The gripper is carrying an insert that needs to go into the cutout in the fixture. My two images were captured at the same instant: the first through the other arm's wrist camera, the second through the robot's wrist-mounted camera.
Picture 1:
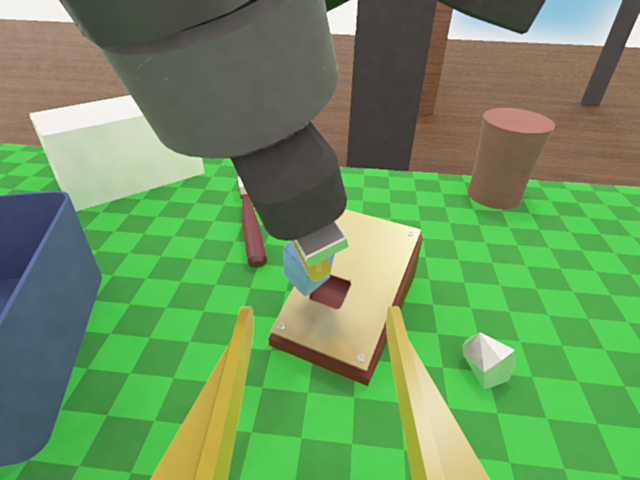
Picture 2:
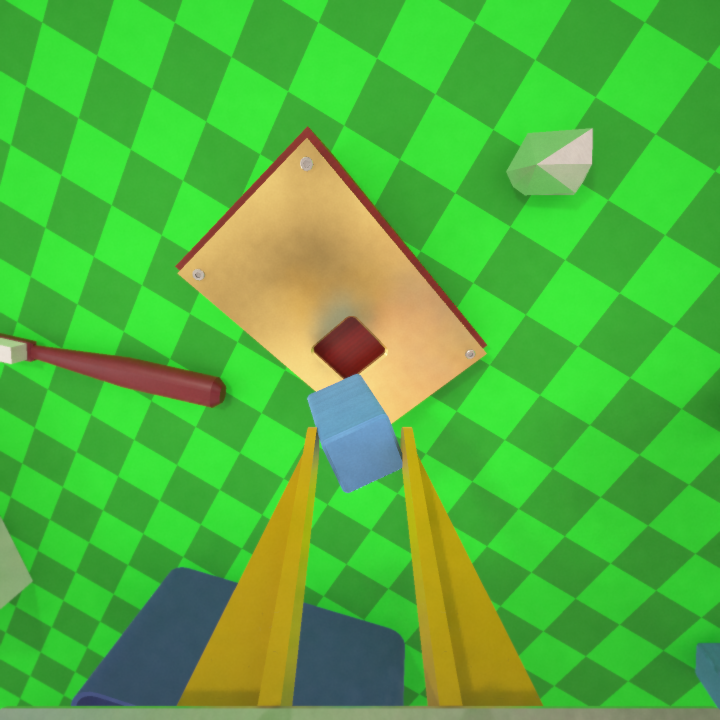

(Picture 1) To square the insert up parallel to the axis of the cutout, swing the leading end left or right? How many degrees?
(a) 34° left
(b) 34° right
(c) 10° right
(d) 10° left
c
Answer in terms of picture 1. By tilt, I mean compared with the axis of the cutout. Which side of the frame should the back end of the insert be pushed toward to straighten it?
Left
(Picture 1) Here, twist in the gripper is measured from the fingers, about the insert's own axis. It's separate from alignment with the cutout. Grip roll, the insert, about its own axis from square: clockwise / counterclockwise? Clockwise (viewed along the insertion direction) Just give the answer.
Counterclockwise
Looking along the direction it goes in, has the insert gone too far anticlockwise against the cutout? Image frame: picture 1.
No
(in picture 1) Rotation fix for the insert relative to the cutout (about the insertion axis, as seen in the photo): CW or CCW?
CCW
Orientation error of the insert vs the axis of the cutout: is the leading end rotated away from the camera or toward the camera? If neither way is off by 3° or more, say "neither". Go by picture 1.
Away
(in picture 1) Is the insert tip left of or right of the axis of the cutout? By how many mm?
13 mm left
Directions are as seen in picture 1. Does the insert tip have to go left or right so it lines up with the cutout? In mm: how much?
13 mm right
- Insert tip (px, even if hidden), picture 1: x=306, y=275
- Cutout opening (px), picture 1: x=329, y=289
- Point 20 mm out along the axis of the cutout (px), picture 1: x=326, y=274
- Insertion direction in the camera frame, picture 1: [0.12, 0.58, 0.81]
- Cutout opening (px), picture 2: x=349, y=351
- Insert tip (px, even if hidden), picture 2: x=342, y=406
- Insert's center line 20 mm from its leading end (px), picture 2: x=354, y=432
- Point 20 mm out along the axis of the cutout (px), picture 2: x=353, y=376
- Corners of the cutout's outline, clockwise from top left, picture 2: x=310, y=350, x=352, y=315, x=388, y=352, x=347, y=384
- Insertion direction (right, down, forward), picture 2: [-0.08, -0.49, 0.87]
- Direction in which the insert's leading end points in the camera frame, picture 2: [-0.25, -0.35, 0.91]
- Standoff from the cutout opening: 22 mm
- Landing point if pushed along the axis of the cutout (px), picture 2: x=340, y=376
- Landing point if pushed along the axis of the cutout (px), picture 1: x=311, y=291
